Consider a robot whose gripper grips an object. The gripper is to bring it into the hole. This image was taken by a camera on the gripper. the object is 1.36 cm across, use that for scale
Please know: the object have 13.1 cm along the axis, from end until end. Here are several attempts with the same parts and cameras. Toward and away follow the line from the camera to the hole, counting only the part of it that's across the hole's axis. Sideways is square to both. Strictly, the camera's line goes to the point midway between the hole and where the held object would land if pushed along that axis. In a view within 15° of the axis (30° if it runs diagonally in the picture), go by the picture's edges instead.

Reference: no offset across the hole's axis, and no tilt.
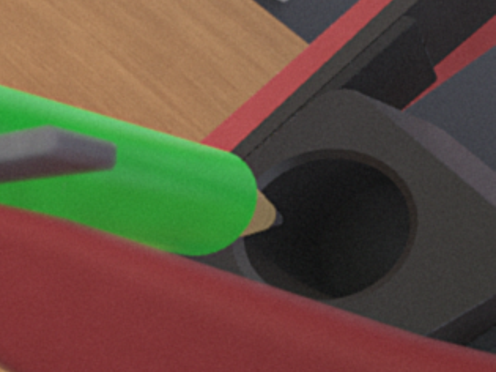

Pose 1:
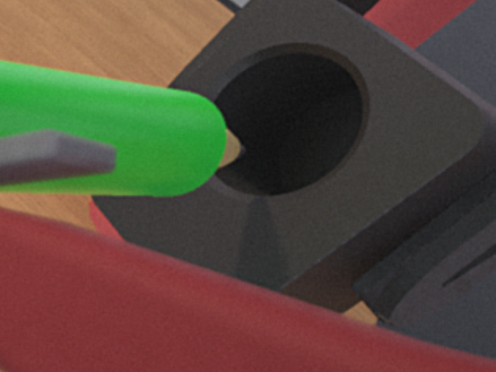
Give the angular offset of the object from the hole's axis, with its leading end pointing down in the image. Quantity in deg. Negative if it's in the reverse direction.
-5

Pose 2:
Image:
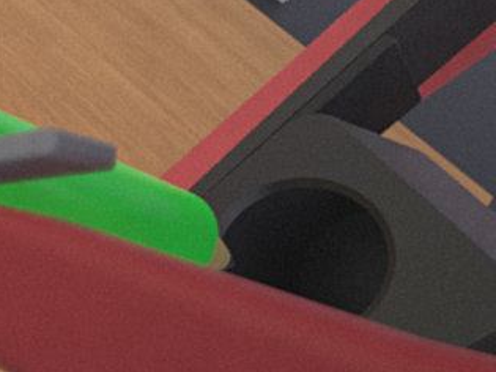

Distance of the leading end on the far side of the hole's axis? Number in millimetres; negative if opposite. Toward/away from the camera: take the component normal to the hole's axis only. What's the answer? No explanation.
7.3

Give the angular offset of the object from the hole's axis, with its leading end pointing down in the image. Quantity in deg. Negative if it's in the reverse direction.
5

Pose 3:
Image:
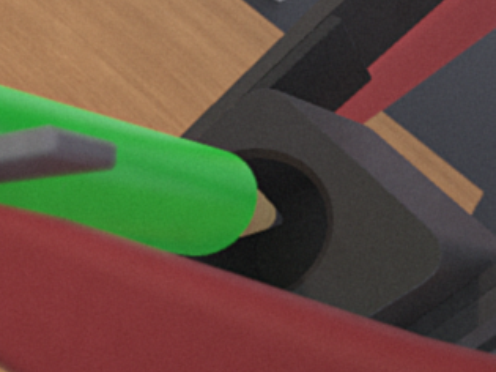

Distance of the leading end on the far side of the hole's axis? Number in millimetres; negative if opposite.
-5.3

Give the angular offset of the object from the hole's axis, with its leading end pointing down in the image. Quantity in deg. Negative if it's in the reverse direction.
0

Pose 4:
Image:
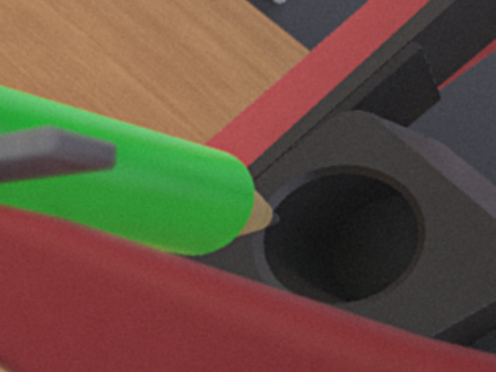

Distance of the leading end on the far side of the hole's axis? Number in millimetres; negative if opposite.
-3.0

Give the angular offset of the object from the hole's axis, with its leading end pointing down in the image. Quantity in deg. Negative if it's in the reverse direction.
0

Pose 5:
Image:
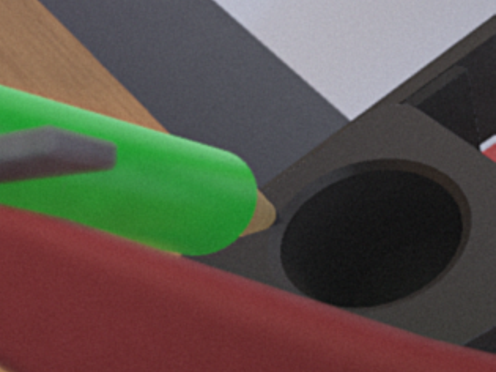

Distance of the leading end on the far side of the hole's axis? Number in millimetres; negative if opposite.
2.5

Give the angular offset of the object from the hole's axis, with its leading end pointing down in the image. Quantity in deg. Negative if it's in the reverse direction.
-11

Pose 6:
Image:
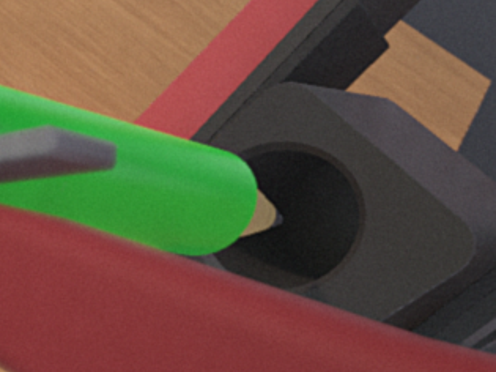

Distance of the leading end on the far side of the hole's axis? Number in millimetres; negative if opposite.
-5.0

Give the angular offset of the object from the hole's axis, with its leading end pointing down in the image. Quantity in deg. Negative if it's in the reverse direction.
7
